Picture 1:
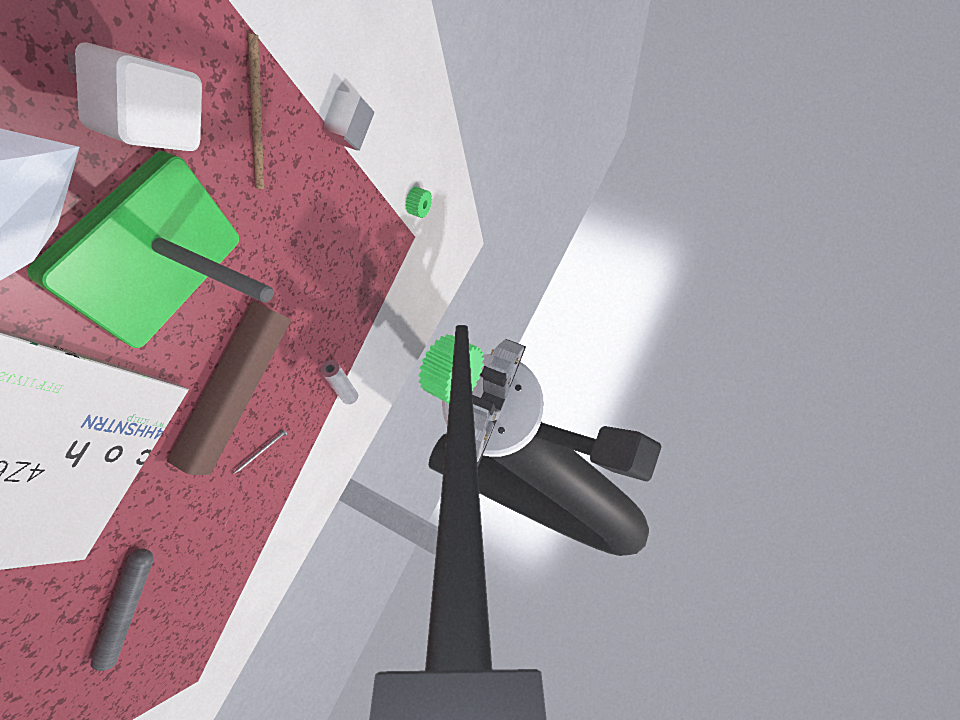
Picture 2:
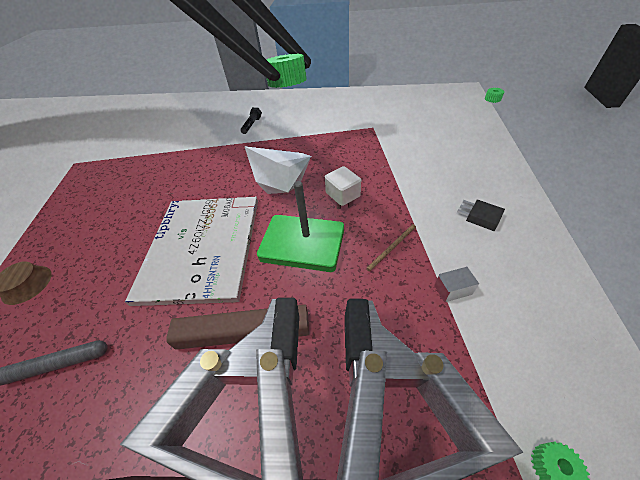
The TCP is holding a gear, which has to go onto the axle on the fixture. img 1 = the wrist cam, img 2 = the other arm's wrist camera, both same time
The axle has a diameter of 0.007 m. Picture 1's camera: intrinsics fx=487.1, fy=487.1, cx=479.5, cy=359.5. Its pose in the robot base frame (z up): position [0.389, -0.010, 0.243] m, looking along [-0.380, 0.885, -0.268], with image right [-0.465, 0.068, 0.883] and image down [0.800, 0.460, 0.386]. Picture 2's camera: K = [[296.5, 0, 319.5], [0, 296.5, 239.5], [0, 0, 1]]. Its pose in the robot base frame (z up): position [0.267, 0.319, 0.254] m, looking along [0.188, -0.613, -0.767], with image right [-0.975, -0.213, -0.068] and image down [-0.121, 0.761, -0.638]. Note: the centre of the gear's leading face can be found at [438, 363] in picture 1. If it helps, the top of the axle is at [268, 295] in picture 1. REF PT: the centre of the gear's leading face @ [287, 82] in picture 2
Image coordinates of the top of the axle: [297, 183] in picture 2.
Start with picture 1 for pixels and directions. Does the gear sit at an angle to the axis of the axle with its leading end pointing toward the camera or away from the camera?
away

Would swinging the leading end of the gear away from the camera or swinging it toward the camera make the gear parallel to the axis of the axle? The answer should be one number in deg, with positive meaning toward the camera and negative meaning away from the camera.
+11

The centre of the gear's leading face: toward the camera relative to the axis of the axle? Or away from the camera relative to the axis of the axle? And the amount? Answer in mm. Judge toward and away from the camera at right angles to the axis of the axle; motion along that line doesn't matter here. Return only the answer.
away, 3.4 mm

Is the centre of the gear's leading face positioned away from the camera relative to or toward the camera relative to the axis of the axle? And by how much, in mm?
away, 3.4 mm

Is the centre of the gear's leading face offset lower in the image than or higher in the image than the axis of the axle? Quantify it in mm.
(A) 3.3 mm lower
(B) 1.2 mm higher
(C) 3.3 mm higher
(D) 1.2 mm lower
C
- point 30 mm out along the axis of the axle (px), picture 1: [328, 322]
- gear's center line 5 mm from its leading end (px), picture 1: [449, 368]
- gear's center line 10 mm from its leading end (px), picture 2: [283, 62]
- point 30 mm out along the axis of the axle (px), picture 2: [292, 150]
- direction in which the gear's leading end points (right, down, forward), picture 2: [0.13, 0.76, 0.64]
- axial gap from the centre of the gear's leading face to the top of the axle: 76.9 mm
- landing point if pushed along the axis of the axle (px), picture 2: [302, 185]
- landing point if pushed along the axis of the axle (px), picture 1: [277, 290]
